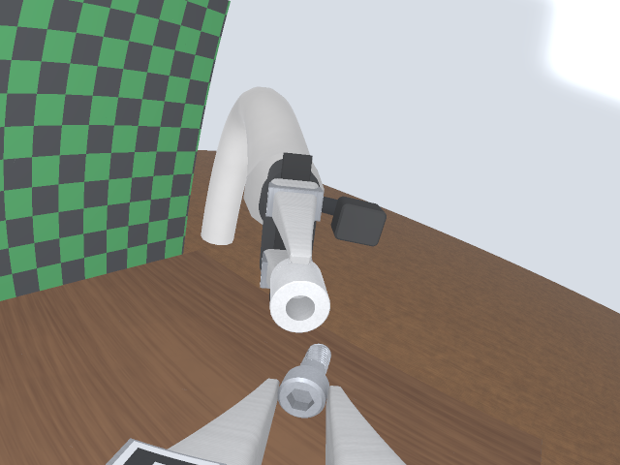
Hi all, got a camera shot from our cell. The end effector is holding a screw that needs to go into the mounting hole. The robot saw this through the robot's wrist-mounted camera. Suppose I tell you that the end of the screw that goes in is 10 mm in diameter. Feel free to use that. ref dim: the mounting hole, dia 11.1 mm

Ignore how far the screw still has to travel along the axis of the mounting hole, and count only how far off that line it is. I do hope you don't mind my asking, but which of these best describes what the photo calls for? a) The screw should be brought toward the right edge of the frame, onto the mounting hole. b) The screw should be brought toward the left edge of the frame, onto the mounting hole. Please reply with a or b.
b
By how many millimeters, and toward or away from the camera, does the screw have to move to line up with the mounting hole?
22 mm toward the camera.
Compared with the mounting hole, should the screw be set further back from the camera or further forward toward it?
Further forward
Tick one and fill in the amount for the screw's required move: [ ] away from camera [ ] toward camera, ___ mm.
Toward camera, 22 mm
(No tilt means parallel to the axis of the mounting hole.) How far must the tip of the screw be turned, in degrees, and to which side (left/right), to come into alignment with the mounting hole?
14 degrees, left
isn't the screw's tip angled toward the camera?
no
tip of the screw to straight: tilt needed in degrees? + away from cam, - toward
-15°
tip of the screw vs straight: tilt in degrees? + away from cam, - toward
+15°
